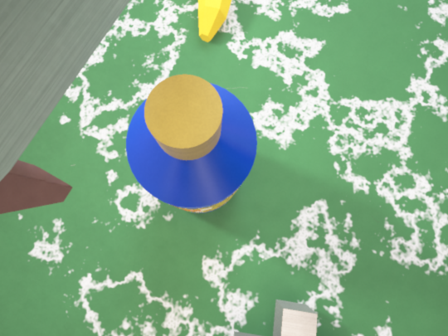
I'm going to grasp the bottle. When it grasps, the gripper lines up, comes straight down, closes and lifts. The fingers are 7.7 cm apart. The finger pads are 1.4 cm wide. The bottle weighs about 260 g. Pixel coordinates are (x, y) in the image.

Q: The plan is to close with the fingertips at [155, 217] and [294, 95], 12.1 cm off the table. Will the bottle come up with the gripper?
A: No
